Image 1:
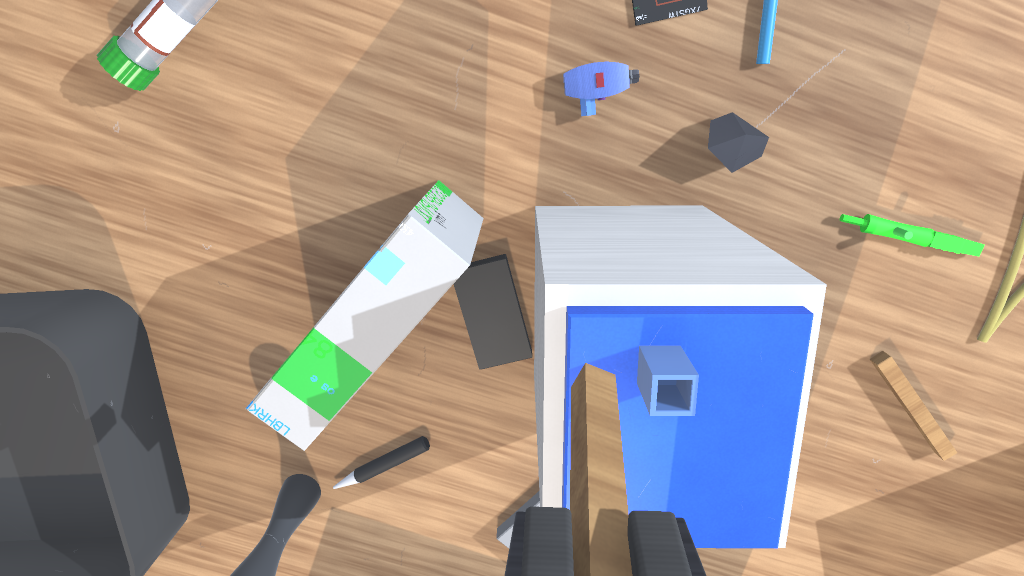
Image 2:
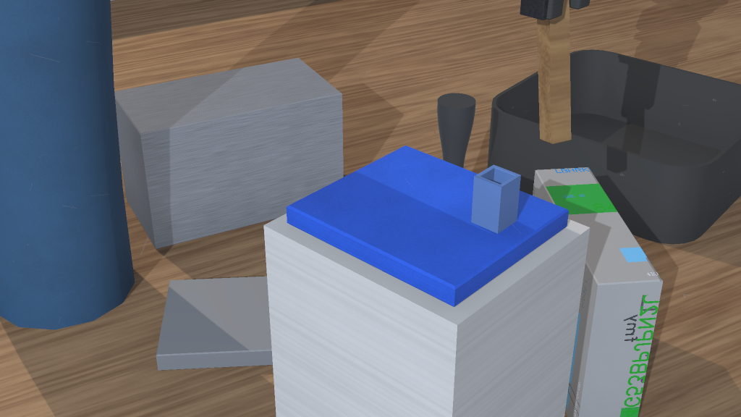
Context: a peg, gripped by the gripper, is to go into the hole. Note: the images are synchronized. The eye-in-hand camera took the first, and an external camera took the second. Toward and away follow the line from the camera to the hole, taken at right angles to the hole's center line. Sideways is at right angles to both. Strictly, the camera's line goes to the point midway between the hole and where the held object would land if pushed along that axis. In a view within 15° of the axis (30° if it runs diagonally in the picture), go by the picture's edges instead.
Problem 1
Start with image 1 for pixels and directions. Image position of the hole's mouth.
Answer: (674,395)
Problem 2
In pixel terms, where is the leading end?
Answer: (593,379)
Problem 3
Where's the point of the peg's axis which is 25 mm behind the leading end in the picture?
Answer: (596,452)
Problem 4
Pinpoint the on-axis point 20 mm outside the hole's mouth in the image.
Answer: (694,436)
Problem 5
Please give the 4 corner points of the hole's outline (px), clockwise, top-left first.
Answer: (658,380), (692,380), (689,410), (656,410)
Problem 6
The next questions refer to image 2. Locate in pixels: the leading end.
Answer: (555,140)
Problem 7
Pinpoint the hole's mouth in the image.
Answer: (497,175)
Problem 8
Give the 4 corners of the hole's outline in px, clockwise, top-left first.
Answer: (480,176), (494,167), (514,175), (500,184)
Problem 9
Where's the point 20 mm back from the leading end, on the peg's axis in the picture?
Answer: (554,85)
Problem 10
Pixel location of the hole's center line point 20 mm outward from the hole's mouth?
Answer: (501,124)
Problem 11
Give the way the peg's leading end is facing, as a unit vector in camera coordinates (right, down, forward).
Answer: [0.09, 0.94, 0.34]
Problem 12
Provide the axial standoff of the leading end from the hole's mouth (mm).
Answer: 8.8
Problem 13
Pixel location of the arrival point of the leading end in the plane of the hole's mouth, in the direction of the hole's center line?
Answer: (553,161)
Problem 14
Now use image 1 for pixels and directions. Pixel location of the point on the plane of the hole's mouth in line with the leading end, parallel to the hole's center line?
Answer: (589,364)
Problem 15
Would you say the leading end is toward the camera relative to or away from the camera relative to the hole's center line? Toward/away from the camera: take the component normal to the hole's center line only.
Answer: Toward
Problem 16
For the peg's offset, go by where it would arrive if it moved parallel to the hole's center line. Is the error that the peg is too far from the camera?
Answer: No
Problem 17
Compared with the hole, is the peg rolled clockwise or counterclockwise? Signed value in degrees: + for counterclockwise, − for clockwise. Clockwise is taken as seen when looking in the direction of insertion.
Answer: -23
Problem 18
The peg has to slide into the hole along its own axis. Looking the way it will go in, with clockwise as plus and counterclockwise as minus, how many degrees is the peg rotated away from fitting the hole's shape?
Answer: +23°
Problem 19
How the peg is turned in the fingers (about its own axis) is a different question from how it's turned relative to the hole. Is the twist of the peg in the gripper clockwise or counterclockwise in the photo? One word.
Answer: clockwise
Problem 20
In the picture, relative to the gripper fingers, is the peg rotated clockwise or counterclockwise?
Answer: It's rotated clockwise.
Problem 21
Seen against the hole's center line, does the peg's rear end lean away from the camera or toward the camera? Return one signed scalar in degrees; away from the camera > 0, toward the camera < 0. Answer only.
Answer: 8
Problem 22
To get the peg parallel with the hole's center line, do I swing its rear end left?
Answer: No
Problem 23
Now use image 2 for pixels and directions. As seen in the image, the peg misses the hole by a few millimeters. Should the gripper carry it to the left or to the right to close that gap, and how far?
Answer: To the left, 19.2 mm
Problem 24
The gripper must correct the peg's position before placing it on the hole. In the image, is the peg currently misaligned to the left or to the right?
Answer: To the right
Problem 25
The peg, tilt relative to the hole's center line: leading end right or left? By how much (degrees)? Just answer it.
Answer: 7° right
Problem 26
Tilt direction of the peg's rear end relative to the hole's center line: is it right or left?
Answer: Left
